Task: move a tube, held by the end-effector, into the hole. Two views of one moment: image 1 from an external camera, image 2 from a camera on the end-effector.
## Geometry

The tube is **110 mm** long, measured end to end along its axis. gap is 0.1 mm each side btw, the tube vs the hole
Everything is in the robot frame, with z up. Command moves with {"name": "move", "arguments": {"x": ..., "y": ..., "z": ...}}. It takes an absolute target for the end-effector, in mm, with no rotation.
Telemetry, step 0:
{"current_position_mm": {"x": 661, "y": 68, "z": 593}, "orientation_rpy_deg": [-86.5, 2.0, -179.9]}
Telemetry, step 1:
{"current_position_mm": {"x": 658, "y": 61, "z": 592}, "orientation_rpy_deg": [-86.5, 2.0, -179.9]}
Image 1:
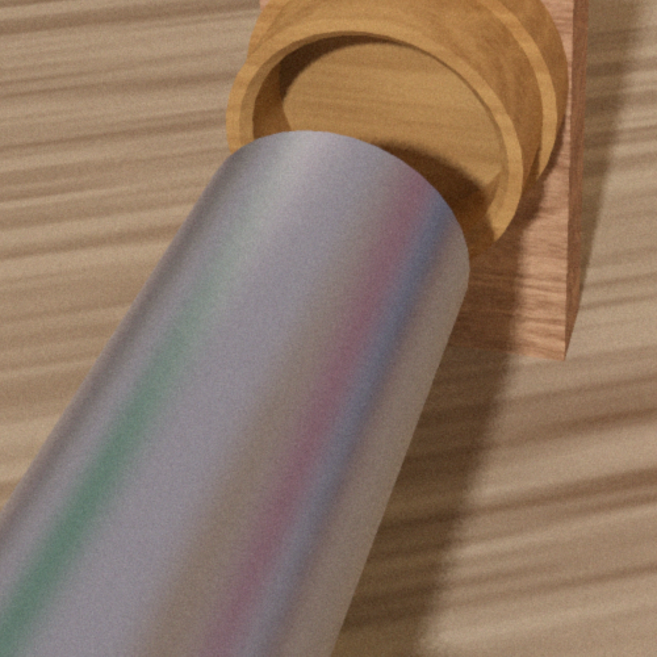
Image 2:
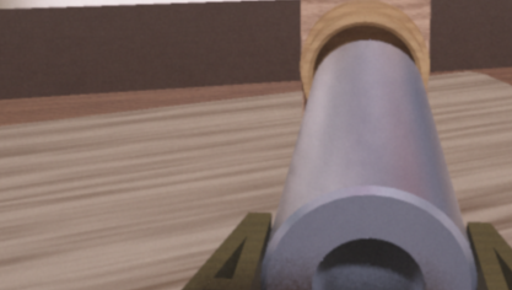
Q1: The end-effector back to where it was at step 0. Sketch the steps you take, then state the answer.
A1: Now at {"x": 658, "y": 61, "z": 592}
Move by {"x": 3, "y": 7, "z": 1}
x: 658 + 3 = 661
y: 61 + 7 = 68
z: 592 + 1 = 593
=> {"name": "move", "arguments": {"x": 661, "y": 68, "z": 593}}
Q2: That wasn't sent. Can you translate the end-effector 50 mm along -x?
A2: {"name": "move", "arguments": {"x": 608, "y": 61, "z": 592}}
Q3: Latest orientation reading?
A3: [-86.5, 2.0, -179.9]
